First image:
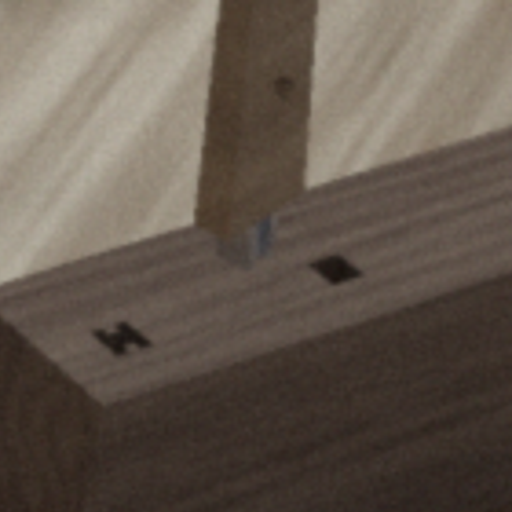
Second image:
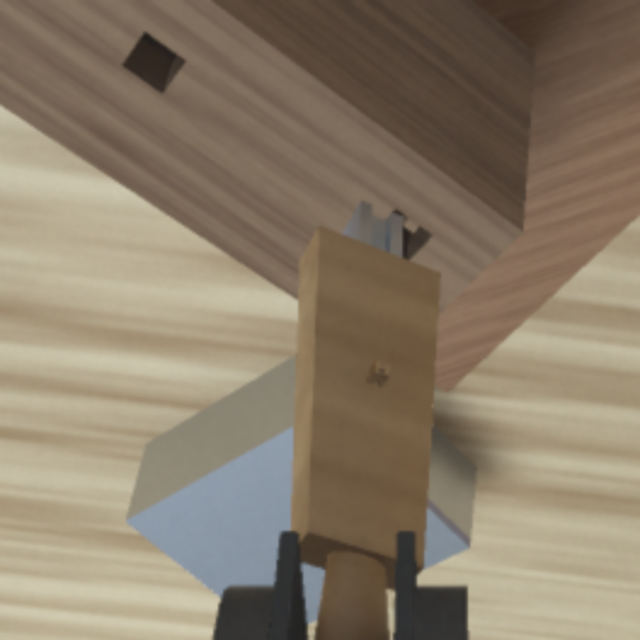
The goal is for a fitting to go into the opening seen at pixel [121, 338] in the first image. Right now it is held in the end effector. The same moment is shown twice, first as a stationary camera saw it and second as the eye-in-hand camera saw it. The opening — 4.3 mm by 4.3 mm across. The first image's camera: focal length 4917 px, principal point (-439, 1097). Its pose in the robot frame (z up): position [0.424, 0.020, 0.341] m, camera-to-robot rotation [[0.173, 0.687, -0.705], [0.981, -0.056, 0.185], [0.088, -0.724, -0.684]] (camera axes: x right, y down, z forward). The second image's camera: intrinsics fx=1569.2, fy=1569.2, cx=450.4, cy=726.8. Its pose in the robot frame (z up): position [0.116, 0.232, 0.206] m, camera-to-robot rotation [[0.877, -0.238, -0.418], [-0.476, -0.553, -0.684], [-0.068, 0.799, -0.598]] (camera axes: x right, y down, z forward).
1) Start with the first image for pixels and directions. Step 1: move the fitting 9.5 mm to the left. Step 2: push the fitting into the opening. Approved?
No. Swing the fitting's back end 5.7° to the right and 2.9° away from the viewer, pivoting on its leading end. Roll it 11.4° clockwise, as seen from its back end. Then make that move, and slide it straight in.
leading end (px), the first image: (244, 255)
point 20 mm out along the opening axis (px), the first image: (158, 154)
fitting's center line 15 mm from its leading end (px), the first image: (257, 115)
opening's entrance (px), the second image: (400, 237)
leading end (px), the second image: (372, 223)
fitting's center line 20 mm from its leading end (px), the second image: (364, 403)
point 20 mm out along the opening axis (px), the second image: (379, 382)
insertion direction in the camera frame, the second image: [0.07, -0.80, 0.60]
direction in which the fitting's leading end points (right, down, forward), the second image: [0.01, -0.85, 0.52]
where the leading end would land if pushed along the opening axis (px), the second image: (385, 144)
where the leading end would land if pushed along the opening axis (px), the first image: (222, 358)
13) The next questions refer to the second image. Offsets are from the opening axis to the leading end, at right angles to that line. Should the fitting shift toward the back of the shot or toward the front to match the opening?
Toward the back
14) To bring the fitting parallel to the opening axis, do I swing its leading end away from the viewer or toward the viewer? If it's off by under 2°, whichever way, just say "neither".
away
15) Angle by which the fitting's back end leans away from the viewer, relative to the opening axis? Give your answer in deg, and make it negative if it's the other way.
4.7
